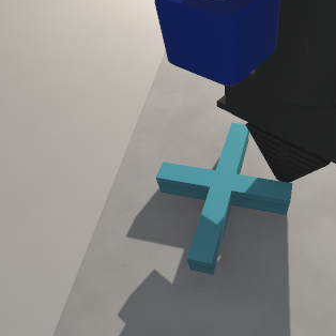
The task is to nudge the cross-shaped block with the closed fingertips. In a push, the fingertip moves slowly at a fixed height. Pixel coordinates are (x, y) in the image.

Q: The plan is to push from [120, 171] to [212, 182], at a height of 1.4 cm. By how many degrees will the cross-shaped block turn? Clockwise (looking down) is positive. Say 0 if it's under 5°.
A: 0
